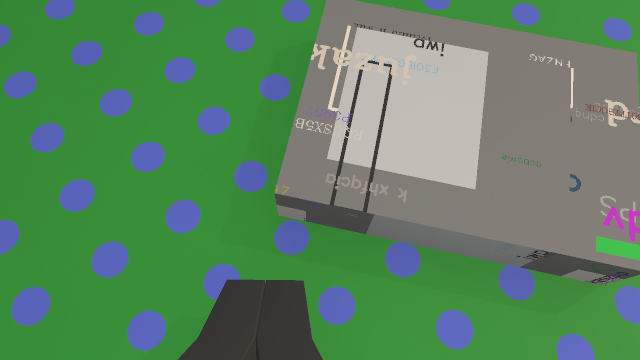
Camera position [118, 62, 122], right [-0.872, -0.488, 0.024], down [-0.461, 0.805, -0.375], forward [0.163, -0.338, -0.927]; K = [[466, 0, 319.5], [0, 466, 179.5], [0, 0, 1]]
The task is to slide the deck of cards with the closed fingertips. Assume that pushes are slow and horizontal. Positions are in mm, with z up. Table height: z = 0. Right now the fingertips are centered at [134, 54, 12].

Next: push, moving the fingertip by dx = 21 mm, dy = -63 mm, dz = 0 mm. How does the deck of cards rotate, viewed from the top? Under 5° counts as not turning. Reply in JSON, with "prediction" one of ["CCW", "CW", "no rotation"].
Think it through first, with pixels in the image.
The push goes from [265, 296] to [319, 61].
In the image, it goes mostly up.
The center of mass is at [458, 133]. Projected to the push's height, it's at [462, 128].
The push's line passes left of the center of mass.
Pushing up, left of the center of mass, turns it clockwise.
Answer: {"prediction": "CW"}
